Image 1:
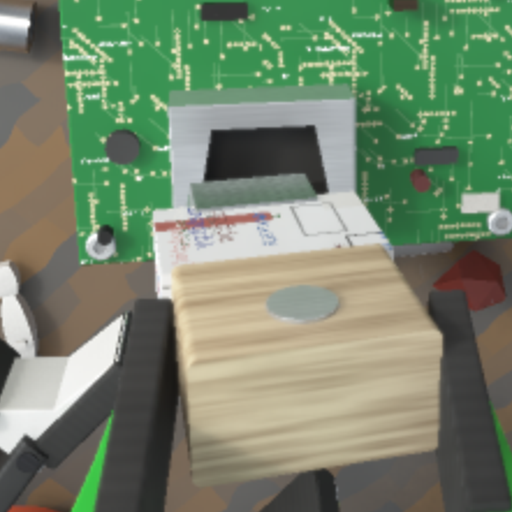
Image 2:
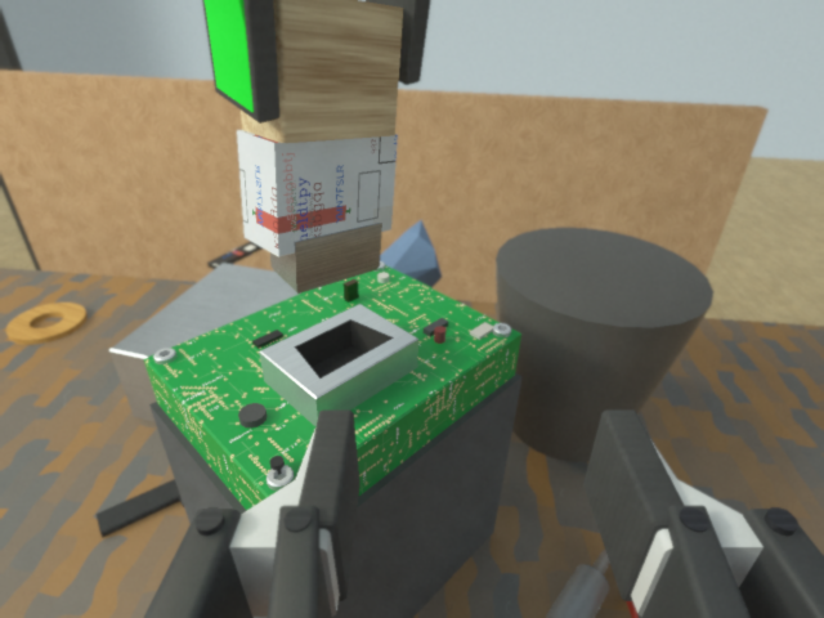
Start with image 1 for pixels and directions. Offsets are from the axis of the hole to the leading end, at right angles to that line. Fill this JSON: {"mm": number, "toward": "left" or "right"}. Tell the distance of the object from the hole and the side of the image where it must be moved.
{"mm": 4.7, "toward": "right"}
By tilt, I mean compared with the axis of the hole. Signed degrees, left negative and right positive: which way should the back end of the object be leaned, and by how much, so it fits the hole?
-6°
